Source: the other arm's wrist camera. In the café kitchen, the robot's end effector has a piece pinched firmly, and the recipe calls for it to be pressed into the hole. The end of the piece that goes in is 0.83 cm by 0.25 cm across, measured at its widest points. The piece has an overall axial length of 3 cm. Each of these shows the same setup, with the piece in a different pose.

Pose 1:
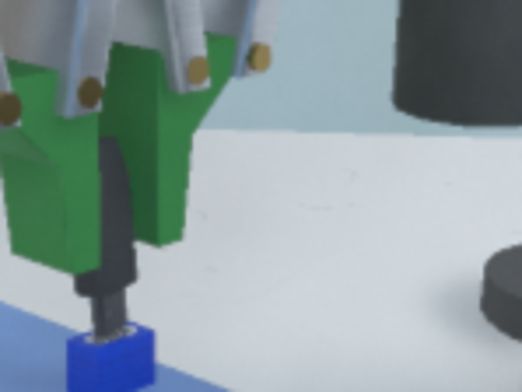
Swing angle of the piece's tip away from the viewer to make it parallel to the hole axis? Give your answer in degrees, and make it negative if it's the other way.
4.9
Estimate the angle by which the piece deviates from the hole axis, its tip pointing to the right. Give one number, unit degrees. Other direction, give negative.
4.9
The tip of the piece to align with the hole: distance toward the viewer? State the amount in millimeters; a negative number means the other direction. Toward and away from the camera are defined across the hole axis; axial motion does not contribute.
0.0

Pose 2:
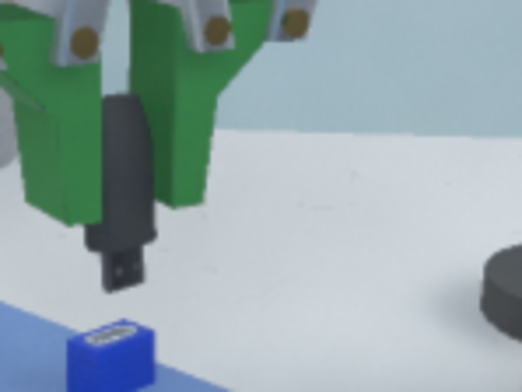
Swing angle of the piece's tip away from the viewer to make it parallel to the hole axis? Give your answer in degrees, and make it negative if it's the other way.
3.5
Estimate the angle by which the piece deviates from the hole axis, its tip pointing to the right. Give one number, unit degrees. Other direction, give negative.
3.5
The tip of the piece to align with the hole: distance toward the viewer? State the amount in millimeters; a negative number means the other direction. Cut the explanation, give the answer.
2.1

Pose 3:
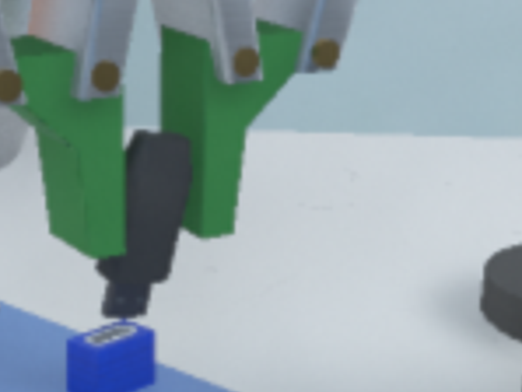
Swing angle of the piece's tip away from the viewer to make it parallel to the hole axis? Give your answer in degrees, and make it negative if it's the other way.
-1.8
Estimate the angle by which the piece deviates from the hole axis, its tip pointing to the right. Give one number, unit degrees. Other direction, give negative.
-11.7
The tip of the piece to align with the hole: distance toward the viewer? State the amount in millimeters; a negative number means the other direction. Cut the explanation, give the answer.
0.9

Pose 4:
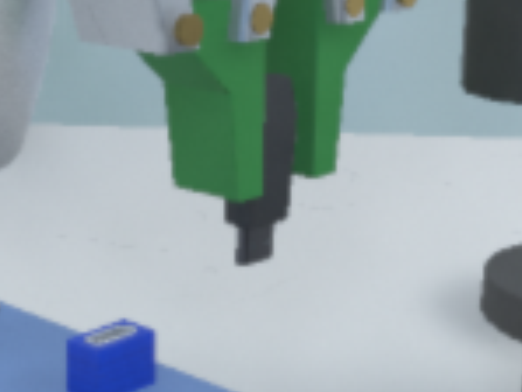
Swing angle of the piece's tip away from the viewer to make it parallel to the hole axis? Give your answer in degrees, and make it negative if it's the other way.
1.8
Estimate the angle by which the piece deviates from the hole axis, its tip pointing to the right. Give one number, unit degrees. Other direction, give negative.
-2.0
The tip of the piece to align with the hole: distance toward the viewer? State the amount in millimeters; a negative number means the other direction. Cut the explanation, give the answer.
10.9

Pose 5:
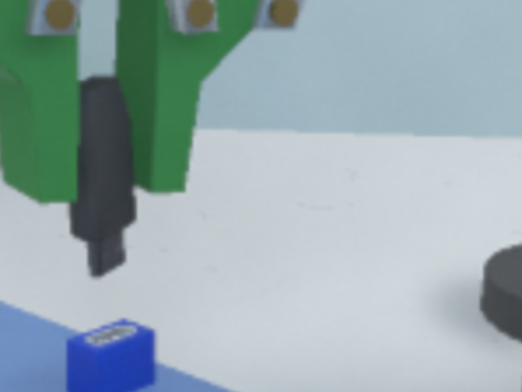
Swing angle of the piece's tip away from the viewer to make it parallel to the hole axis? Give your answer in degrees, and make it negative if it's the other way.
-3.6
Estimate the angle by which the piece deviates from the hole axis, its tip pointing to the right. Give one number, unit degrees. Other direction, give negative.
3.8
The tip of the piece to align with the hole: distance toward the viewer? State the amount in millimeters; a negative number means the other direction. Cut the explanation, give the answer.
2.2

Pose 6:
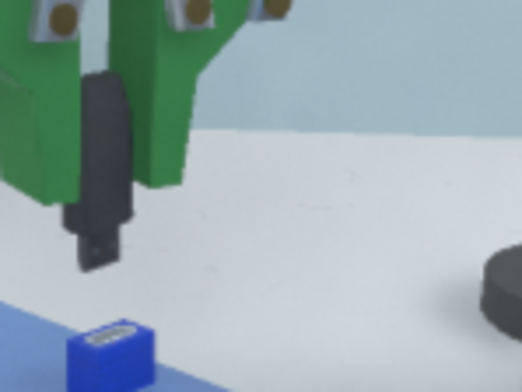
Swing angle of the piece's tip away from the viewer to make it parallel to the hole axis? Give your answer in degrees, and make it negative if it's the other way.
-2.7
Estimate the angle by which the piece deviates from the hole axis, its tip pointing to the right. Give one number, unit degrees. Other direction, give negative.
1.2
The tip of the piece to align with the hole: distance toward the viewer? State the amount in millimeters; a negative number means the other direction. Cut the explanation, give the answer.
2.8

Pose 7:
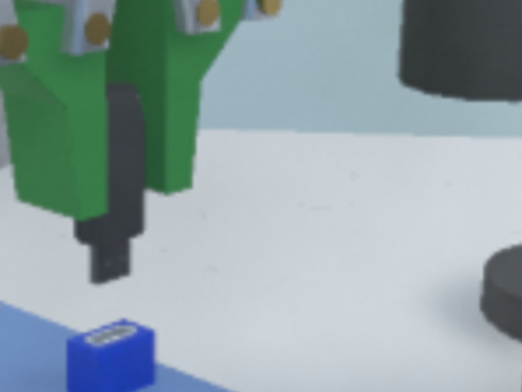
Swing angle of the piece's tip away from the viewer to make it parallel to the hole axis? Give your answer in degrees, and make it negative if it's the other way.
0.0
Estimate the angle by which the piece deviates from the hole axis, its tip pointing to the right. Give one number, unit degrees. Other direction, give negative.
0.0
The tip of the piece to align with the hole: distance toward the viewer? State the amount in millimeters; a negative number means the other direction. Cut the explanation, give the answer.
0.0

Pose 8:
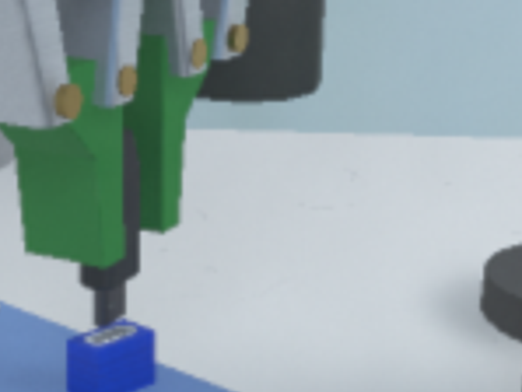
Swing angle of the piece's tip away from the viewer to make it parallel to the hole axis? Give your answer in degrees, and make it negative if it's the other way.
0.0
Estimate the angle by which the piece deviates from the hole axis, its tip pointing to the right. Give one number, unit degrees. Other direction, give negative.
0.0
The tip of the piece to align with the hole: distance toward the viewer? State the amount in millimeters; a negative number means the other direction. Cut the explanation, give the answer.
0.0
